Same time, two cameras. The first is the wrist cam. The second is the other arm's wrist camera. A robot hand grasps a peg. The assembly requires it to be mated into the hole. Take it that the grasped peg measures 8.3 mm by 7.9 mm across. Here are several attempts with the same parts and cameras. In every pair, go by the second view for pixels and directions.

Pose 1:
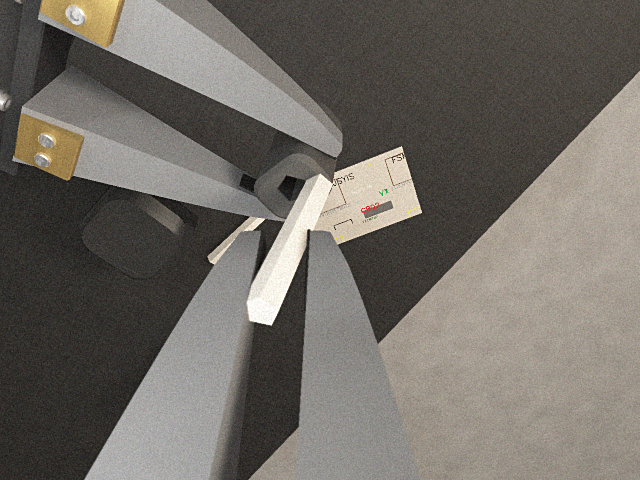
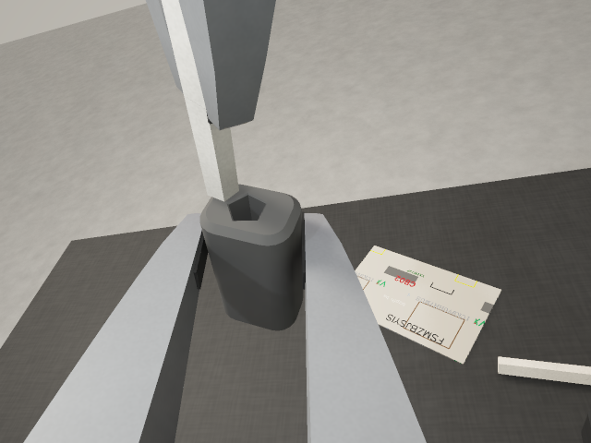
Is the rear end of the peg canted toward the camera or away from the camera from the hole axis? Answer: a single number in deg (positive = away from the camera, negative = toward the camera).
-7
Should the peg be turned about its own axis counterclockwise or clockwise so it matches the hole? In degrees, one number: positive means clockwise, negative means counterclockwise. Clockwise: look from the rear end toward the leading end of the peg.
-26
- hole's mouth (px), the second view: [246, 207]
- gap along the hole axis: 1.0 mm

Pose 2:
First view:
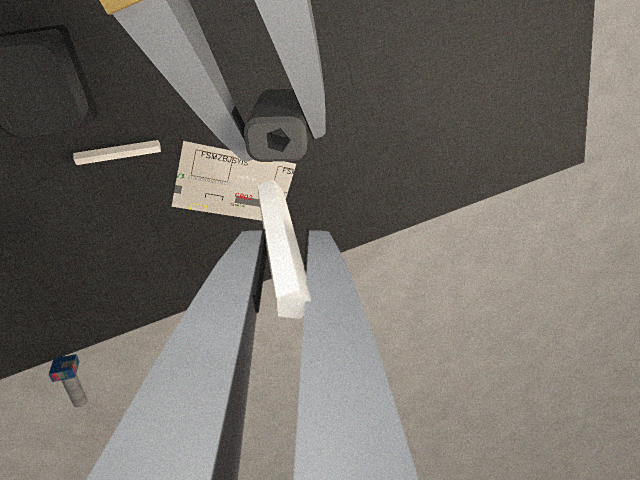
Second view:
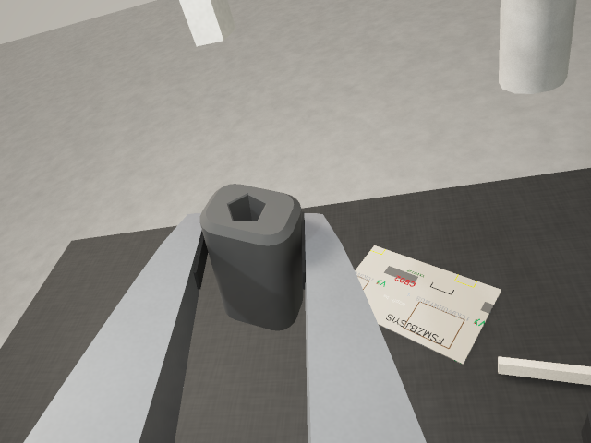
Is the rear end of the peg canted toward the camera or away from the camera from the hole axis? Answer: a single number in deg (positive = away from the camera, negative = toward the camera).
6
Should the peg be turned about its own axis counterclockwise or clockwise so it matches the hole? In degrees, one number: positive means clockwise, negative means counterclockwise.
-2
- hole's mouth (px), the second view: [246, 207]
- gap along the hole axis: 44.2 mm
